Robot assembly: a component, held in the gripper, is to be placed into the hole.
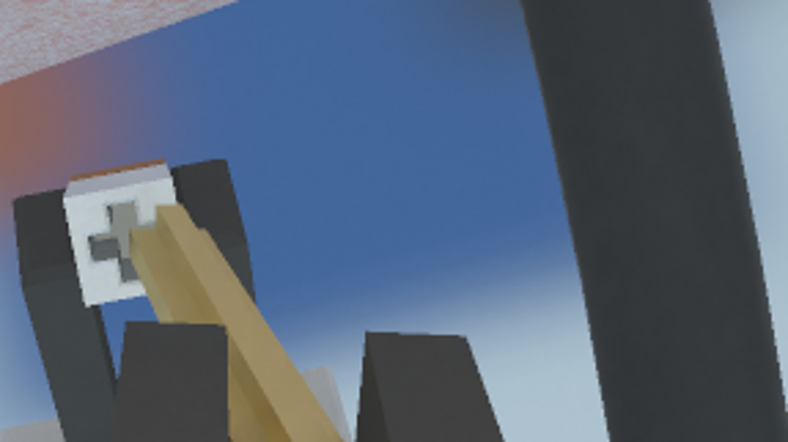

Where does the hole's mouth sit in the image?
(128, 242)
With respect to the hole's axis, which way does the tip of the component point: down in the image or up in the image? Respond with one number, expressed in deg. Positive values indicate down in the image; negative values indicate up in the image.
-9
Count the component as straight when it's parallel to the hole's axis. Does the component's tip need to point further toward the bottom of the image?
Yes
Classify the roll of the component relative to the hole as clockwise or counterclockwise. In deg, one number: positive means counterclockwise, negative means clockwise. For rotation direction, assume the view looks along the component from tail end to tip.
-13
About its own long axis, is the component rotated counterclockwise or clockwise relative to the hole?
Clockwise
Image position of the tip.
(167, 241)
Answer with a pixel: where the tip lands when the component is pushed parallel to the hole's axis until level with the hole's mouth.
(166, 240)
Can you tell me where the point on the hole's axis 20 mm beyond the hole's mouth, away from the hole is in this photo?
(129, 266)
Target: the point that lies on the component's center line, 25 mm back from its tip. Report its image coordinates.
(206, 312)
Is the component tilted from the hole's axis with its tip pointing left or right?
Left
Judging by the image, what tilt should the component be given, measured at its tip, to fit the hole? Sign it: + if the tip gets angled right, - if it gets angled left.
7°
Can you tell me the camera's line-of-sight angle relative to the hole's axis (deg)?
7°
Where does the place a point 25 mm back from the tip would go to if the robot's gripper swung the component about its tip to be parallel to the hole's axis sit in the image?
(174, 272)
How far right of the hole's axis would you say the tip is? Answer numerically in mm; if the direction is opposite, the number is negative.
+4.1
